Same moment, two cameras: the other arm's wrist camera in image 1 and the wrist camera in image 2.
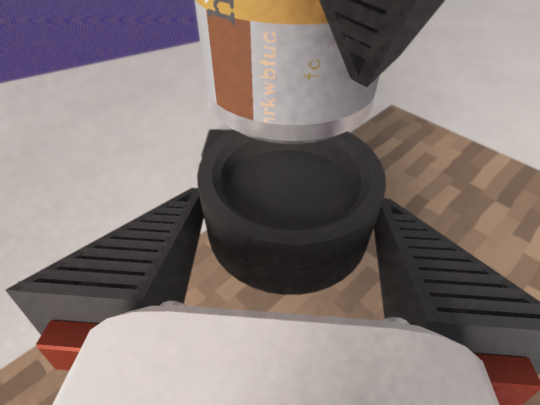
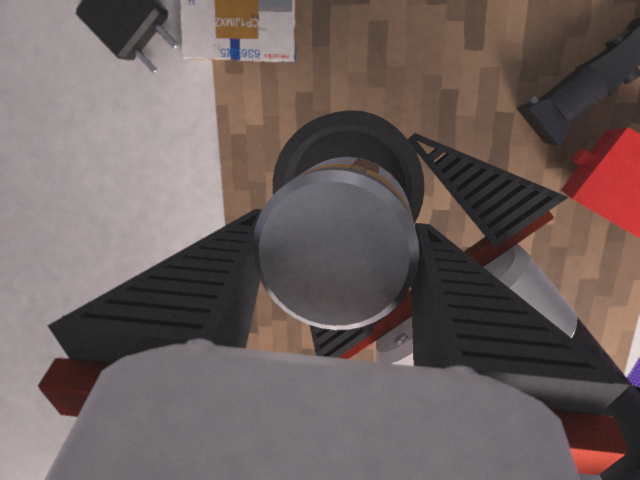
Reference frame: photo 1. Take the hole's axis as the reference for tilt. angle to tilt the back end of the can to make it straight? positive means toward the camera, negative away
+3°
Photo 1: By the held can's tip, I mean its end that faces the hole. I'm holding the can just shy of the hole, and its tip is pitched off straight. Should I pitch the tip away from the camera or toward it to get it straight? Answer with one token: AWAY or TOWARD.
AWAY
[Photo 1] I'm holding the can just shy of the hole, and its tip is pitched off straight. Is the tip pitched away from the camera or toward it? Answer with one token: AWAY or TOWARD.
TOWARD
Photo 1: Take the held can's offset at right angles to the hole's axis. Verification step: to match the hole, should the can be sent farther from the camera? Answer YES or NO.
YES
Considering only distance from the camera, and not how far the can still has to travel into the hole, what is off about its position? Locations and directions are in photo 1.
It is too close to the camera
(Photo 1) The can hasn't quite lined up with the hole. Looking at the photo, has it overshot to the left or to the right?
It has overshot to the left.
